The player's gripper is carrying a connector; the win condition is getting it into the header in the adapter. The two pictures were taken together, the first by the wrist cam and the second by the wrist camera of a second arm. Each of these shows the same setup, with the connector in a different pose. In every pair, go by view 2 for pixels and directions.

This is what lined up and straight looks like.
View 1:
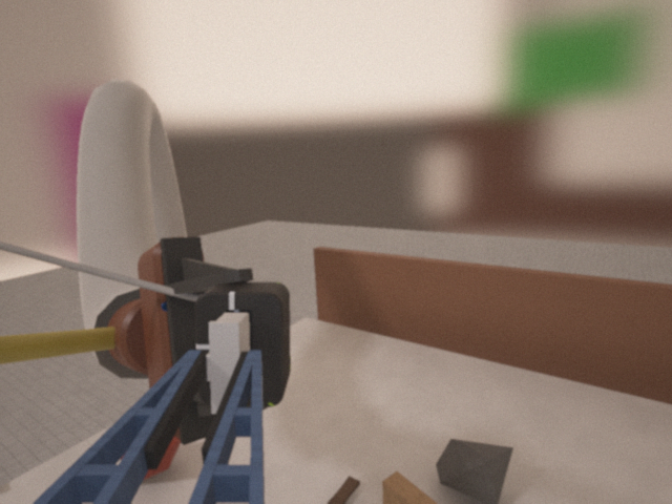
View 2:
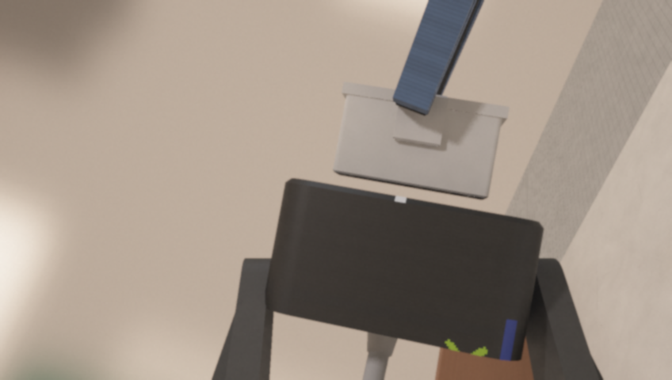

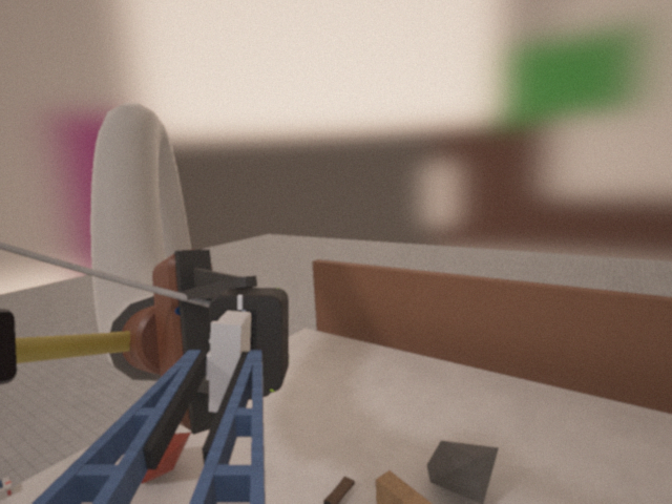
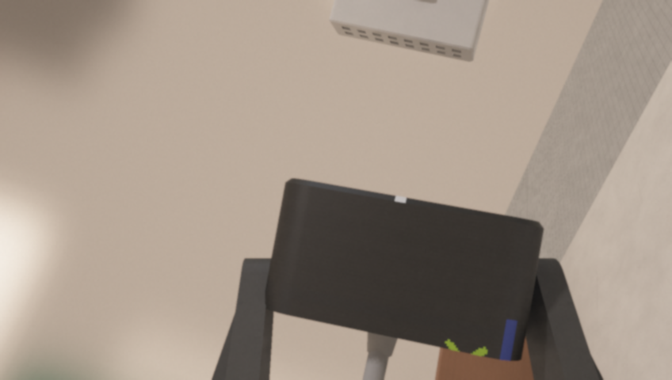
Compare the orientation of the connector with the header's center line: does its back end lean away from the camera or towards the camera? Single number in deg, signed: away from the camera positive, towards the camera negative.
-0.5
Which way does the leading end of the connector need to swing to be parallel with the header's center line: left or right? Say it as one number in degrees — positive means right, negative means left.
+4.7
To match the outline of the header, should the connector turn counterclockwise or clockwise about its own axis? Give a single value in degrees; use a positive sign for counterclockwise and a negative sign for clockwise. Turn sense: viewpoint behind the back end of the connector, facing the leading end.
+3.9
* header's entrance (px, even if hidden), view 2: [406, 200]
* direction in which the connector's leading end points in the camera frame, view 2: [-0.26, 0.97, -0.01]

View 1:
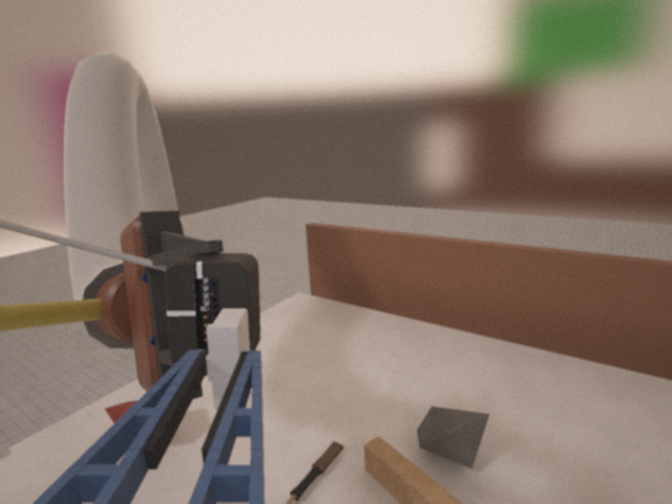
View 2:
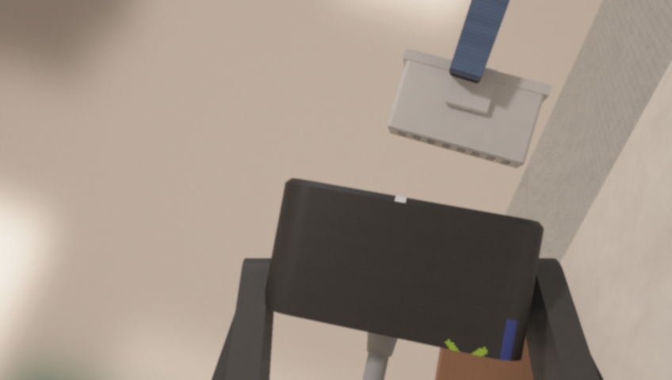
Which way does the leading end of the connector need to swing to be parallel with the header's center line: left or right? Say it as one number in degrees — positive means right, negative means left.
+6.3
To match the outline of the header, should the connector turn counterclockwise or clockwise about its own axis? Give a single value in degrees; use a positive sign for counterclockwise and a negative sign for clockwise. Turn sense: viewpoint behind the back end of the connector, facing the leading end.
0.0
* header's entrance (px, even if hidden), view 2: [406, 200]
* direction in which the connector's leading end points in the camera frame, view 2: [-0.29, 0.96, -0.02]

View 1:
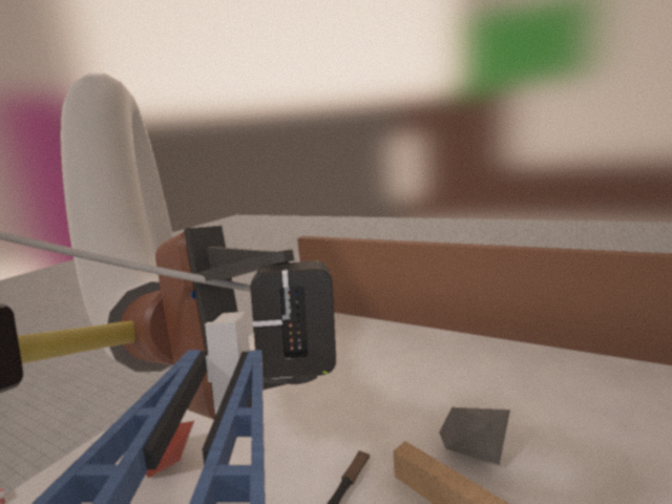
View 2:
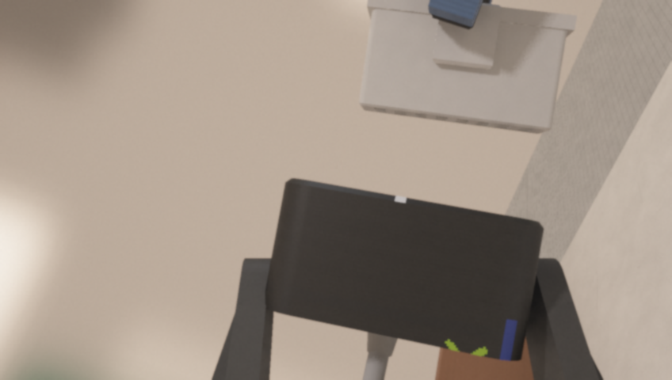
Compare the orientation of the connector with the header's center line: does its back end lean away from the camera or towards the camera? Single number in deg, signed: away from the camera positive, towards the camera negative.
-4.5
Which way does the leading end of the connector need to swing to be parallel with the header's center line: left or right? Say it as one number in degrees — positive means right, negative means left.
-1.5
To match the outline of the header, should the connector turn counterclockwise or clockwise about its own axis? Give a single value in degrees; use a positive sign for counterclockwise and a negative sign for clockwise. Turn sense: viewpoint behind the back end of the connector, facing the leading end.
-1.8
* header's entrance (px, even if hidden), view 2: [406, 200]
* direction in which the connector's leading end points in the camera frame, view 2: [-0.14, 0.99, 0.04]
